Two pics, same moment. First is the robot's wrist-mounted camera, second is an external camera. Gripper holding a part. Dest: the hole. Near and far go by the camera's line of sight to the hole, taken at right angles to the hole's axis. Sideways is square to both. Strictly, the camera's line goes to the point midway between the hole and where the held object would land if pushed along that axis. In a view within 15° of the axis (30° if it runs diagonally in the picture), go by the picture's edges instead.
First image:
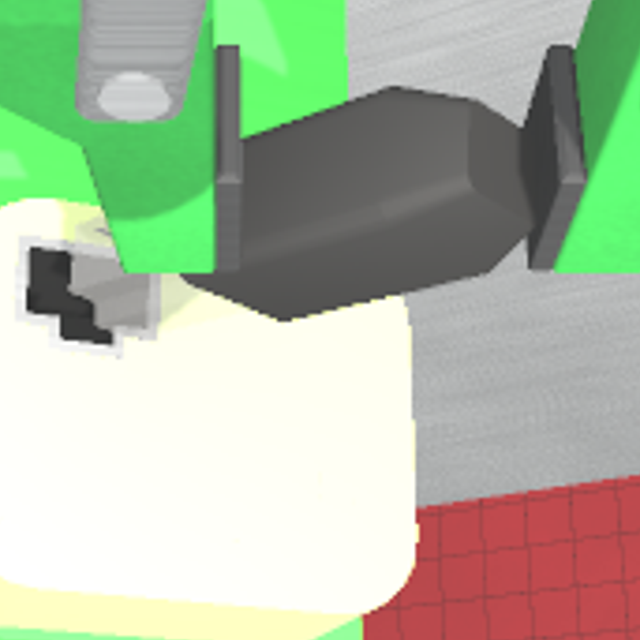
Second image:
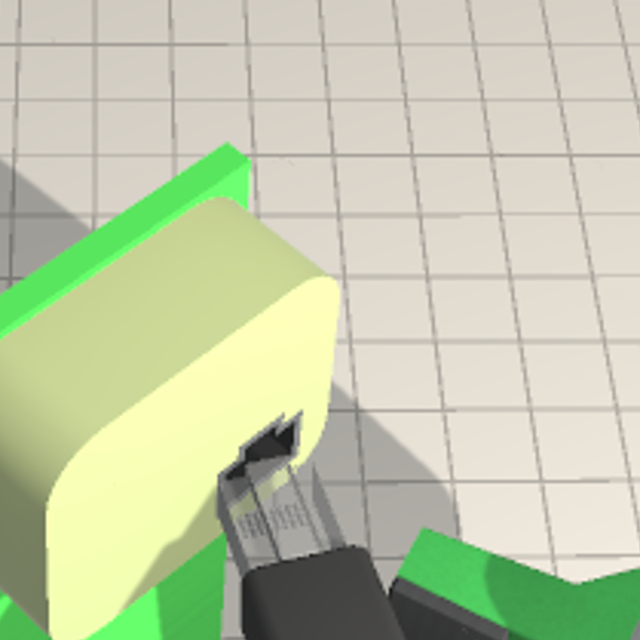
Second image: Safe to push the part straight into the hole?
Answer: Not yet. Tilt the part's tail end 22° up in the image and 19° away from the camera, pivoting on its tip. Move the part 1.7 mm up in the image and 0.8 mm away from the camera. Then guide it straight in.
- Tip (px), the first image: (116, 277)
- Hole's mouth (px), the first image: (88, 287)
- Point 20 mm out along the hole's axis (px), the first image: (149, 195)
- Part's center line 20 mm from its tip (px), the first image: (277, 230)
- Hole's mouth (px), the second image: (258, 464)
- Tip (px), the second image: (265, 488)
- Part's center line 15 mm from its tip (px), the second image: (302, 586)
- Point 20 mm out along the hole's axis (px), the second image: (379, 567)
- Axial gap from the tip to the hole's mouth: 3.0 mm
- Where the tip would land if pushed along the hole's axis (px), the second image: (247, 473)
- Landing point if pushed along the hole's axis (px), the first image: (108, 289)

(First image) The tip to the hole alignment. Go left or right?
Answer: Left

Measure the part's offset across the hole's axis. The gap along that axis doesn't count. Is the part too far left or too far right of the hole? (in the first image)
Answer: right
